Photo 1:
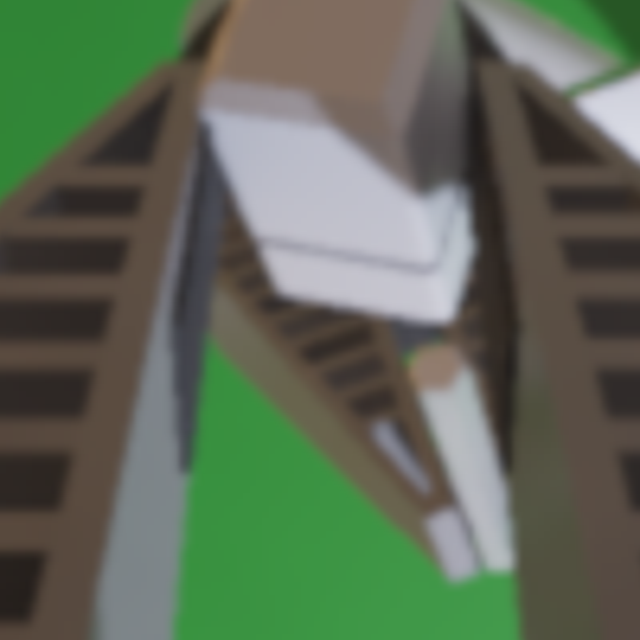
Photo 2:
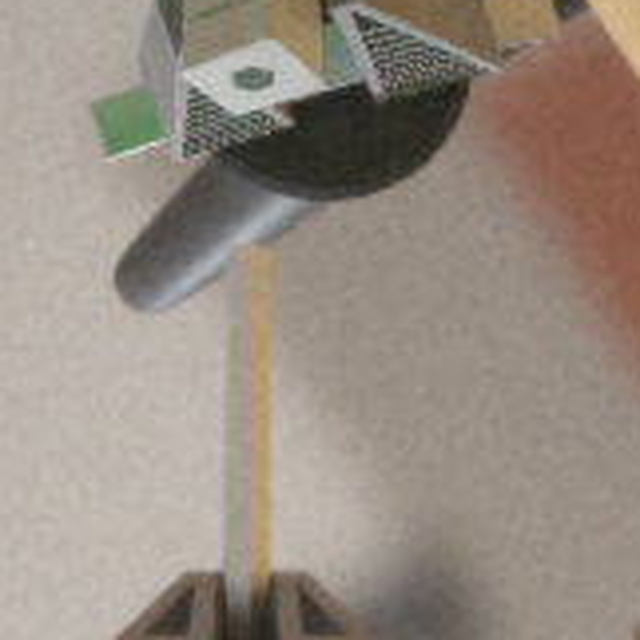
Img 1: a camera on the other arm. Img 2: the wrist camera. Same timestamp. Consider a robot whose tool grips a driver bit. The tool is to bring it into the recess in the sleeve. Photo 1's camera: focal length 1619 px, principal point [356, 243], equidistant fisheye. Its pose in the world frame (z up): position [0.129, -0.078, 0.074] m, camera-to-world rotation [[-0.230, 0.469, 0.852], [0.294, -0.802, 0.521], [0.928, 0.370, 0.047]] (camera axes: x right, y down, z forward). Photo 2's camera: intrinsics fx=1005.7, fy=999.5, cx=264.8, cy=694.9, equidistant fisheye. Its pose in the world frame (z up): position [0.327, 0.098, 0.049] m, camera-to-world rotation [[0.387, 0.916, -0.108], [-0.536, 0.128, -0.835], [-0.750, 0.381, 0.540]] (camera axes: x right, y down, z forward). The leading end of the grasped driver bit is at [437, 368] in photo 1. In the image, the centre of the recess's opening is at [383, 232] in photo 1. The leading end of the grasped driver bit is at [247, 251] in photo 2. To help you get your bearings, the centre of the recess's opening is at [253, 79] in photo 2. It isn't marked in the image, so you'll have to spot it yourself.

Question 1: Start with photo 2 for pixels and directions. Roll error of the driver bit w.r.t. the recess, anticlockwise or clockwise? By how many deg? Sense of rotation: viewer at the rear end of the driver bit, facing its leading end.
13° clockwise

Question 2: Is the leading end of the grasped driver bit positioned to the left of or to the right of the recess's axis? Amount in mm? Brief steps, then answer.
Leading end at [247, 251], recess at [253, 79]
Gap along the axis ≈ 26.7 mm
Pushed straight in, it lands at [244, 81]
Its miss has a component of 8.3 px to the left
Scale that way ≈ 7.52 px/mm
Offset = 8.3 / 7.52 = 1.1 mm
Answer: 1.1 mm left

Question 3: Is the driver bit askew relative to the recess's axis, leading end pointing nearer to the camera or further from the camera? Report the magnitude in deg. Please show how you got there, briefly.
If it were straight, the driver bit would be seen about 65° from end-on
It's seen about 63° from end-on
Its rear end leans 65 - 63 = 2° nearer to the camera, so its leading end points further from the camera
Answer: 2° further

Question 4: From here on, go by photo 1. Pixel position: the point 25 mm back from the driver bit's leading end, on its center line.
[466, 452]

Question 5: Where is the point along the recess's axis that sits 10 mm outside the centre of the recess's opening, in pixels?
[400, 288]

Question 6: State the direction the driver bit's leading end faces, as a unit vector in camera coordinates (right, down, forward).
[-0.17, -0.44, -0.88]

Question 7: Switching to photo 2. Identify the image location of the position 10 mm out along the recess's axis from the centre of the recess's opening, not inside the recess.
[254, 139]

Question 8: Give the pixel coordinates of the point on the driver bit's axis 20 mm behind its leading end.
[246, 397]

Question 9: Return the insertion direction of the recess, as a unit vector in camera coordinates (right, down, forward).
[-0.02, -1.00, 0.00]

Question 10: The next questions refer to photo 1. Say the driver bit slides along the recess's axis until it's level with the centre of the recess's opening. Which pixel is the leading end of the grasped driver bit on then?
[397, 232]
